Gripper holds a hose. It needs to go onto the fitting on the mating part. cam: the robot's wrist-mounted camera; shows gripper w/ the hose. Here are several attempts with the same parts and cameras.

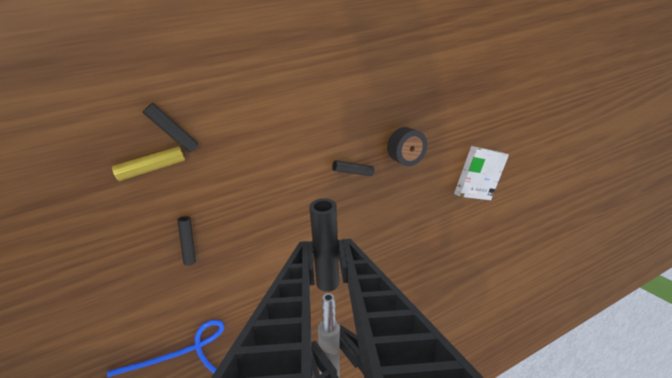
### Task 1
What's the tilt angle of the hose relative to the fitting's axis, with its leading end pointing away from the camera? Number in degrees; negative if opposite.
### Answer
+3
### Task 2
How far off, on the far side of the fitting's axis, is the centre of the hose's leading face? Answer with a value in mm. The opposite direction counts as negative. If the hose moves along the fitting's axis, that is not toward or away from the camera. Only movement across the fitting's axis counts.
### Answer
0.0
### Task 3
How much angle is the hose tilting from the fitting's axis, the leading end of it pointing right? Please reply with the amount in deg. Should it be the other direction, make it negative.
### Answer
+2
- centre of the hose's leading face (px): (327, 282)
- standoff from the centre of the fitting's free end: 10.3 mm

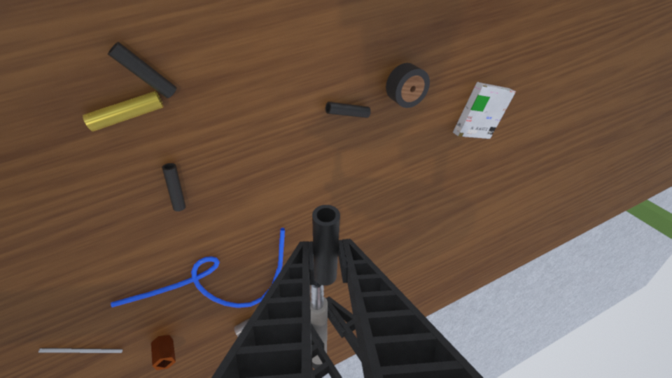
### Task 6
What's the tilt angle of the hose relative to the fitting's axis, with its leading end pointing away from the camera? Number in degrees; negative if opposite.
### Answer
0
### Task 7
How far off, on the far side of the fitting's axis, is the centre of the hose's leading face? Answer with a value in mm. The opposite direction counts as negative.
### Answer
+1.8
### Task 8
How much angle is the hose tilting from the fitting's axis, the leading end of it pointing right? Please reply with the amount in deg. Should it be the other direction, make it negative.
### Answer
0
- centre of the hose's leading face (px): (325, 275)
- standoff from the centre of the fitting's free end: 3.9 mm

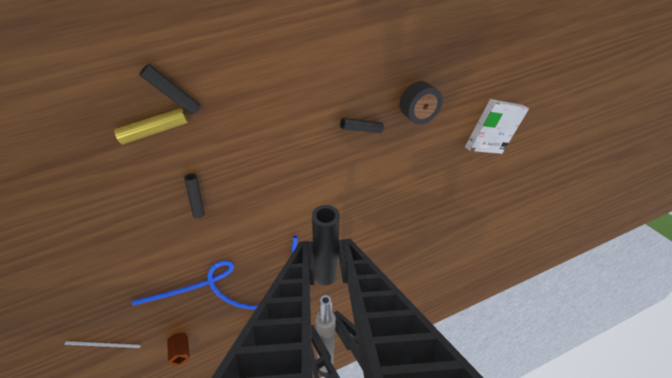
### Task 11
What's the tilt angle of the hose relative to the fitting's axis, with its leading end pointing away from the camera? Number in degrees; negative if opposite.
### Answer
0
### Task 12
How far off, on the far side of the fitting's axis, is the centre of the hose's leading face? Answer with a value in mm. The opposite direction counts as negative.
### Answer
+1.7
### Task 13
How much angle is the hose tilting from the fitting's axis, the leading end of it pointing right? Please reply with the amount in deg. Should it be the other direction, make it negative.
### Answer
0
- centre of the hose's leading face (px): (325, 275)
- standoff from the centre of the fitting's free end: 23.2 mm

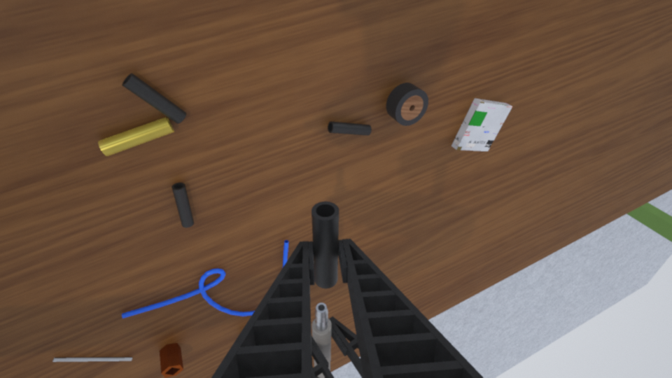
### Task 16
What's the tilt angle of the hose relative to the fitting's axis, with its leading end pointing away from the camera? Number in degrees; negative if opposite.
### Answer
-6
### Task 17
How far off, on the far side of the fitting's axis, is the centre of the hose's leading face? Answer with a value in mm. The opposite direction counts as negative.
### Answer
+2.3
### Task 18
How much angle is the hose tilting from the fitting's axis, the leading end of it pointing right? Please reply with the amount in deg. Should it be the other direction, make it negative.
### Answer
0
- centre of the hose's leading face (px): (326, 279)
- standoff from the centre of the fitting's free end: 26.5 mm

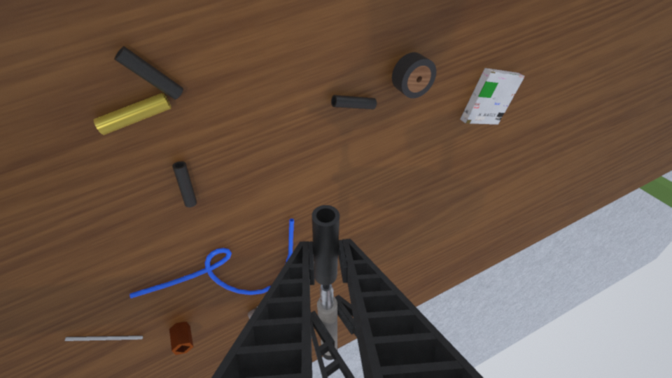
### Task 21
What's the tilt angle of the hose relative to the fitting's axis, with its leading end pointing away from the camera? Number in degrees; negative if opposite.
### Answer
-3
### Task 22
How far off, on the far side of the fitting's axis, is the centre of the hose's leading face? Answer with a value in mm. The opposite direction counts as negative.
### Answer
+0.1
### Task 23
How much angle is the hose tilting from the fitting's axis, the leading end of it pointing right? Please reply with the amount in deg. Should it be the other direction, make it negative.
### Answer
-2
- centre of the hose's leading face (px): (325, 275)
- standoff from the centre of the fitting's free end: 12.0 mm

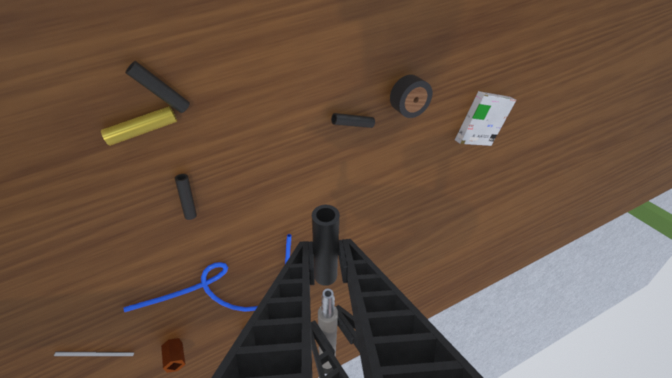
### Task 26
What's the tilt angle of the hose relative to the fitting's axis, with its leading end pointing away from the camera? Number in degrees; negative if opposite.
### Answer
0
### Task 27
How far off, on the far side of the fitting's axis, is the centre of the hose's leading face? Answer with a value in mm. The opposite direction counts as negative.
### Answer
+0.2
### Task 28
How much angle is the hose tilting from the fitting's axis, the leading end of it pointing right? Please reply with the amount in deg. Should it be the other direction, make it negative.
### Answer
0
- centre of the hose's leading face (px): (325, 275)
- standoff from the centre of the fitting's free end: 18.2 mm

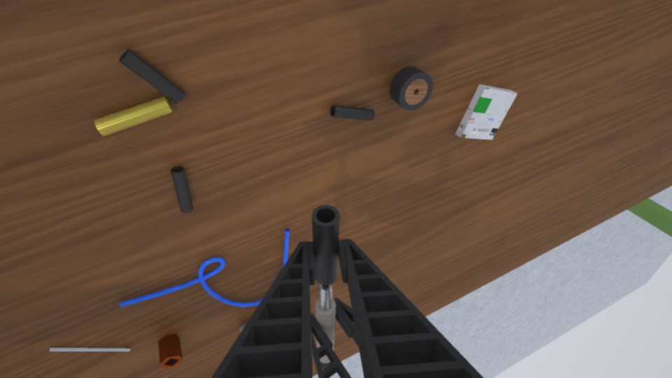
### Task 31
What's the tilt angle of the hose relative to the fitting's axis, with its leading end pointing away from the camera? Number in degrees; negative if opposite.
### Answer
0
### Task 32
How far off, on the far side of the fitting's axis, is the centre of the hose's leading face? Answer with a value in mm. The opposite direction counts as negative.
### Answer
-0.1
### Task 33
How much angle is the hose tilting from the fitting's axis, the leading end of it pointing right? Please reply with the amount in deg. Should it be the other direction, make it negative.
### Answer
0
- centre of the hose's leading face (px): (325, 275)
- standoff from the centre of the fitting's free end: 10.3 mm

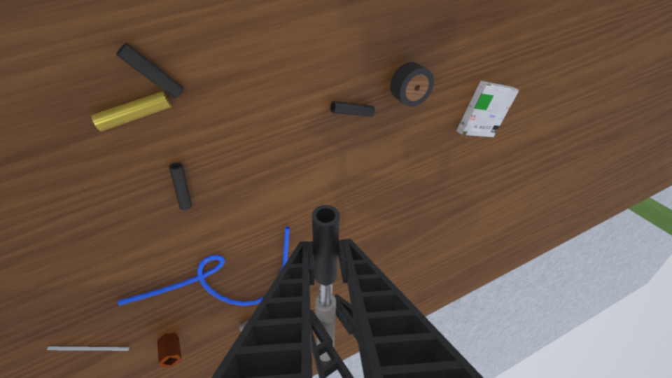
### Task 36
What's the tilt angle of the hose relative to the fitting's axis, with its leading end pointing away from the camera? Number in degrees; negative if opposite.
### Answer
0
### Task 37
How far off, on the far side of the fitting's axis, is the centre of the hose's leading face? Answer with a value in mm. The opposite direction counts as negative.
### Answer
0.0
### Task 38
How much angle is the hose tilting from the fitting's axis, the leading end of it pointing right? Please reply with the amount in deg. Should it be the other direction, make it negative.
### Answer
0
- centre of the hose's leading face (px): (325, 275)
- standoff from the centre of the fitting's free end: 5.3 mm
